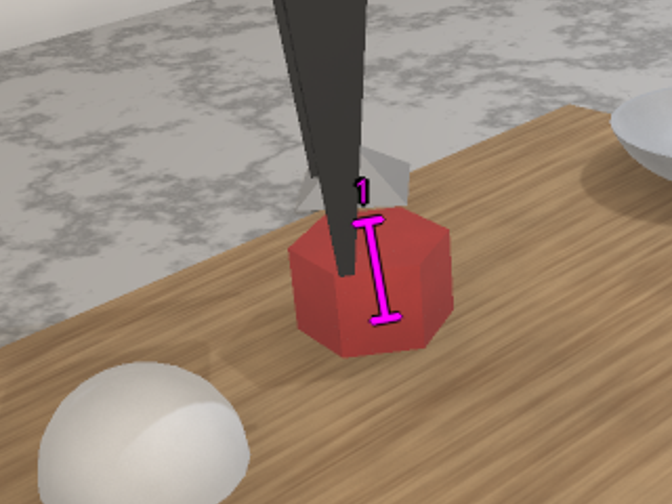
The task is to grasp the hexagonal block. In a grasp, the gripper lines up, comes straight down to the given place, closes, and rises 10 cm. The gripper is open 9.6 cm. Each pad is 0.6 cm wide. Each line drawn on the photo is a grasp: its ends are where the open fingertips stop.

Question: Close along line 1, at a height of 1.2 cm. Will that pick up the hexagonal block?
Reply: No
